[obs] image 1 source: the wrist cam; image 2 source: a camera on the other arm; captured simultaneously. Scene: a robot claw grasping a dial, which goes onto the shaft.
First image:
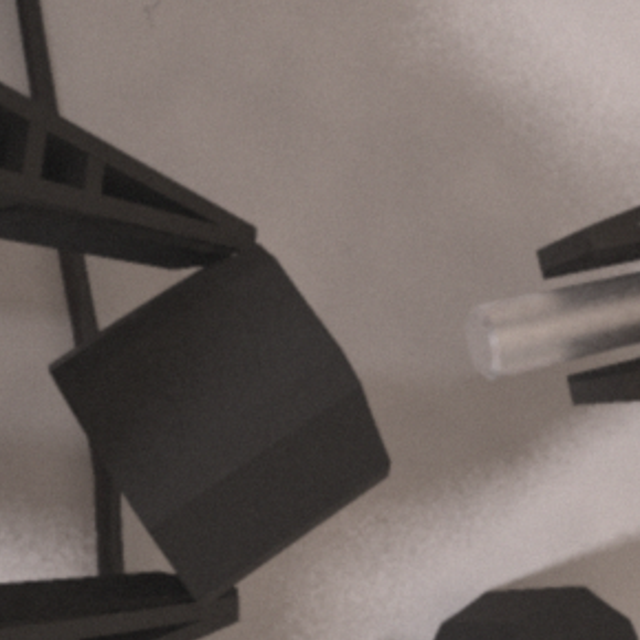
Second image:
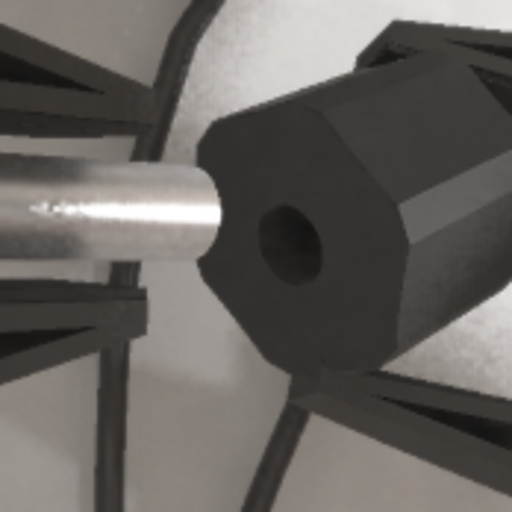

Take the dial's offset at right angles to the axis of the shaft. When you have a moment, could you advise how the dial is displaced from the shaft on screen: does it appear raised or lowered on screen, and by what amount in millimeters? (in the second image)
Lowered, 3 mm
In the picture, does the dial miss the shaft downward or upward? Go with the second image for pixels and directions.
It misses downward in the picture.
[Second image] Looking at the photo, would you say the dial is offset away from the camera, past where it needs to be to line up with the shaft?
Yes
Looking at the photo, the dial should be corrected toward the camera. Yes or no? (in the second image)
Yes
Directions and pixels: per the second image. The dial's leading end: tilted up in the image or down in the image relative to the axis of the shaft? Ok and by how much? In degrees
down, 19 degrees
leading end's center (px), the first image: x=310, y=358
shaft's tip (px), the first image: x=478, y=344
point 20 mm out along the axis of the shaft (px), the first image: x=285, y=391
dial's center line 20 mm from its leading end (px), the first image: x=140, y=471
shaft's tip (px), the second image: x=192, y=213
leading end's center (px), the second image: x=289, y=245
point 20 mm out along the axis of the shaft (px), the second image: x=349, y=218
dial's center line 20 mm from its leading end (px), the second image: x=416, y=184
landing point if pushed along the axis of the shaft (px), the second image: x=160, y=244
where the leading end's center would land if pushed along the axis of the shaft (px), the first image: x=460, y=323
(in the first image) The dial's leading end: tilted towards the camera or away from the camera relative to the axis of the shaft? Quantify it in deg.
away, 1 degree
